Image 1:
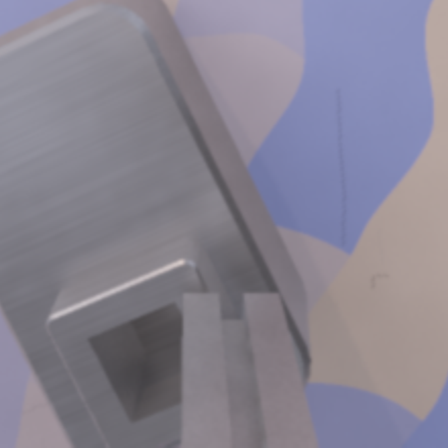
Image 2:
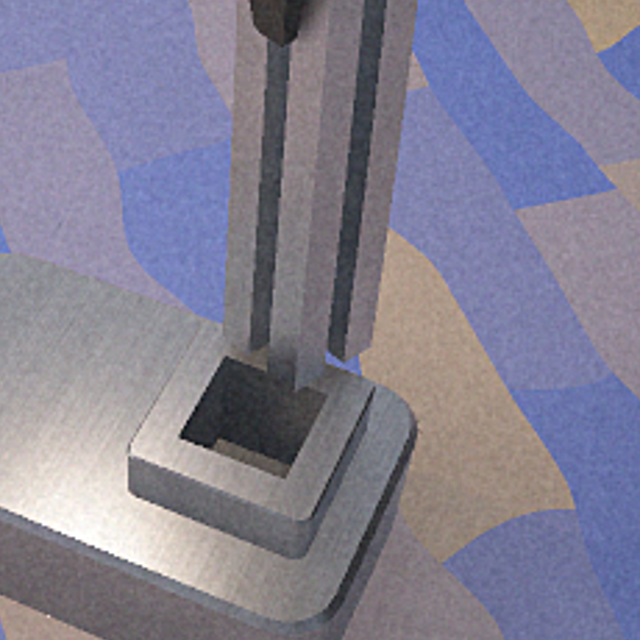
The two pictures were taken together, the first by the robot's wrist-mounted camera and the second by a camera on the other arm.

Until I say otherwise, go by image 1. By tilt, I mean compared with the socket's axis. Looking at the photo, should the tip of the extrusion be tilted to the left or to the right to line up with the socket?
To the right.
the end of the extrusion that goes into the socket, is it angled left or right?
left
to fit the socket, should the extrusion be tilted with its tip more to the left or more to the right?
right
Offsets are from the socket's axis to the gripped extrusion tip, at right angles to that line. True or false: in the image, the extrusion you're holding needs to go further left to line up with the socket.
True
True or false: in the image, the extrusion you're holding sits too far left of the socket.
False
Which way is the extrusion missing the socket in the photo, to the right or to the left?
It's missing it to the right.
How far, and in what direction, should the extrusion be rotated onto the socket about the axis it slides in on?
26 degrees counterclockwise
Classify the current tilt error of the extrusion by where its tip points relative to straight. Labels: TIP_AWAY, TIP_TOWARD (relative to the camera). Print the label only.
TIP_AWAY
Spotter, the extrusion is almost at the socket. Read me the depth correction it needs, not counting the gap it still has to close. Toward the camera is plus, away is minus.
-7 mm
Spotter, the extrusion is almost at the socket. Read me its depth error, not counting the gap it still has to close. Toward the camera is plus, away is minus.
+7 mm
